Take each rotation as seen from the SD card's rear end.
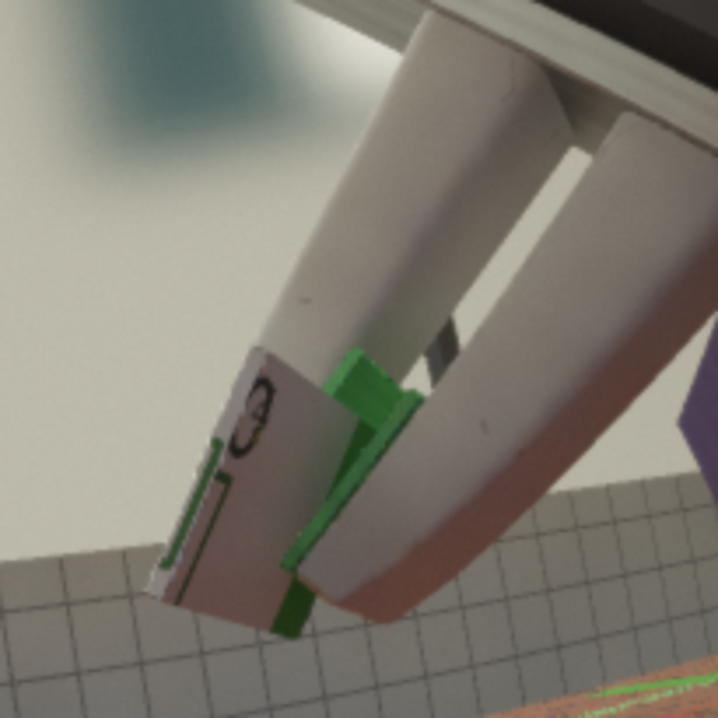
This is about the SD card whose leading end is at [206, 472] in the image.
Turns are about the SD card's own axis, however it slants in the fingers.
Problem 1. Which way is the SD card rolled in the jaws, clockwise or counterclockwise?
Clockwise
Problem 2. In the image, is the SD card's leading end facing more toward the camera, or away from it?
Toward
